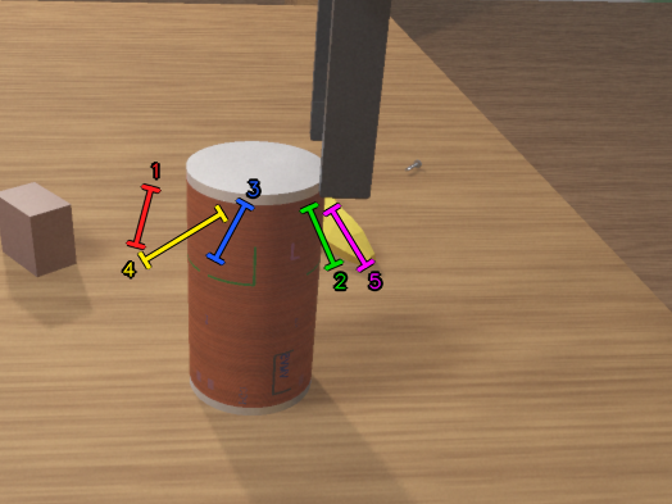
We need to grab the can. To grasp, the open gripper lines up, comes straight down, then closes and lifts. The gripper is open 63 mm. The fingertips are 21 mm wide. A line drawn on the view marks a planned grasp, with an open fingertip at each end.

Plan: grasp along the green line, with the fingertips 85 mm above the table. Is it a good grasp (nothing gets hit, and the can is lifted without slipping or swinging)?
No.
